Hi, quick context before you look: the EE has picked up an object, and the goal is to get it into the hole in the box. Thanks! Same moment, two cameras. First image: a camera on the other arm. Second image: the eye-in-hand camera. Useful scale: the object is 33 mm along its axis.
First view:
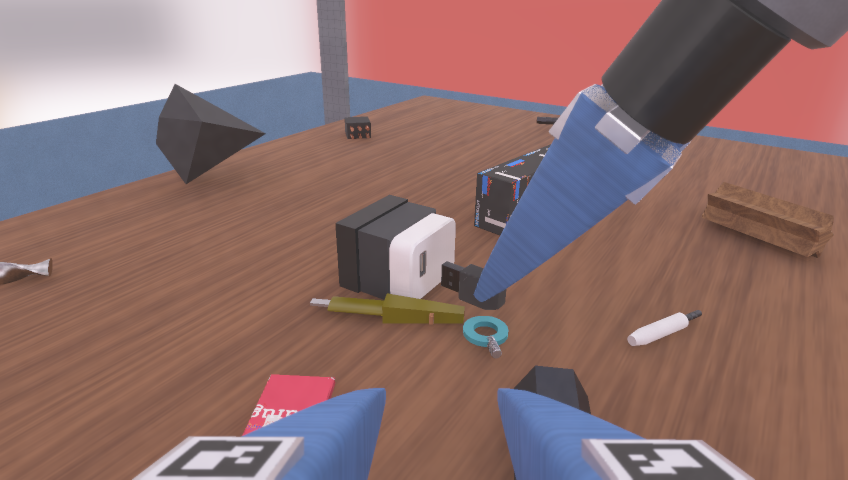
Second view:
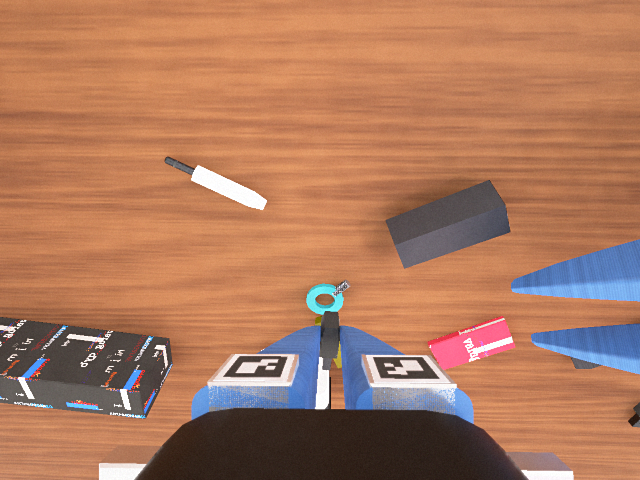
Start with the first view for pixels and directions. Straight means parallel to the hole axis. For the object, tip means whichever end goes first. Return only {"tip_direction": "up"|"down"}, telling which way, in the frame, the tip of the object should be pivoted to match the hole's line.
{"tip_direction": "down"}

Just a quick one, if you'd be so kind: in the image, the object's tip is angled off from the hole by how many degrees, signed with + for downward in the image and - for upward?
-3°

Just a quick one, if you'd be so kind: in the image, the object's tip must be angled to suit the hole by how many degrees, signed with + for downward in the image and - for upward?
+3°

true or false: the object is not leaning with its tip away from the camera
false

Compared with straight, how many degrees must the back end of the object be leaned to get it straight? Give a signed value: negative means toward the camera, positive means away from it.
+4°

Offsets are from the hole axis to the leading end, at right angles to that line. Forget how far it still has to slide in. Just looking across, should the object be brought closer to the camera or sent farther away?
farther away

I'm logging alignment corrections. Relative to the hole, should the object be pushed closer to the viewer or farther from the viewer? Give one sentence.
It should be pushed farther from the viewer.
